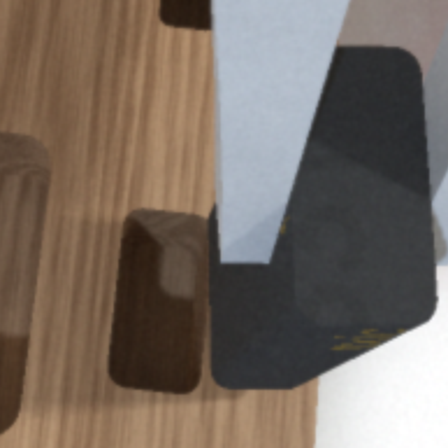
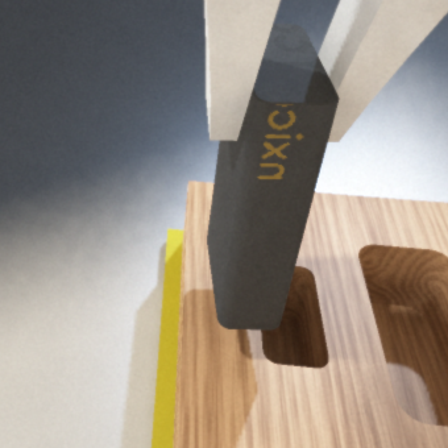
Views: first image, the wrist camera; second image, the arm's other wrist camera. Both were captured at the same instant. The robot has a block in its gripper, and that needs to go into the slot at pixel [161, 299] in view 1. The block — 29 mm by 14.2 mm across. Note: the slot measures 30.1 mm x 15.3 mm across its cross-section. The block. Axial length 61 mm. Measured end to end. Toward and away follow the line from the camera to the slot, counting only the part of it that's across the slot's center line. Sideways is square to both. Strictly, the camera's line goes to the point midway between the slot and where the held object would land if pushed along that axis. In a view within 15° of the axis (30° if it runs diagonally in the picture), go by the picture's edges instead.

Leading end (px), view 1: (255, 294)
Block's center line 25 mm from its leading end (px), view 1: (287, 259)
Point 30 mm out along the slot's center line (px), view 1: (180, 259)
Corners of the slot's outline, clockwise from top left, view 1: (124, 205), (215, 216), (199, 396), (105, 385)
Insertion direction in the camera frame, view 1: [-0.01, 0.25, 0.97]
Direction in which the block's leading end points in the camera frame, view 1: [-0.01, 0.25, 0.97]
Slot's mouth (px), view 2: (290, 311)
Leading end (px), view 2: (240, 278)
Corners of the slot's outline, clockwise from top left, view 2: (255, 262), (312, 267), (331, 369), (263, 362)
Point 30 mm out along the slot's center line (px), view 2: (313, 226)
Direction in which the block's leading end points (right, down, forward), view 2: [-0.02, 0.81, 0.58]
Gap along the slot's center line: 11.0 mm
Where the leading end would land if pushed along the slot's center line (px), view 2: (235, 307)
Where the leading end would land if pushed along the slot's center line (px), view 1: (243, 307)
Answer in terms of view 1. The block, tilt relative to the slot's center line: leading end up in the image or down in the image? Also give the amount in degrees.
0°
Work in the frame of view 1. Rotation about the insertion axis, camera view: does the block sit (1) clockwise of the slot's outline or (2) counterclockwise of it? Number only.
2
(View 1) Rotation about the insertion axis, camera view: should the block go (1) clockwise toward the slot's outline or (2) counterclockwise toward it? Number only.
1
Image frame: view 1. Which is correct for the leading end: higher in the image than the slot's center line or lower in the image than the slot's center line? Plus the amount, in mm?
1.3 mm lower
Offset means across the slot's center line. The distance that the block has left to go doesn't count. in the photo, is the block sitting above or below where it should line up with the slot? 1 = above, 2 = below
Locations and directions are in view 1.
2
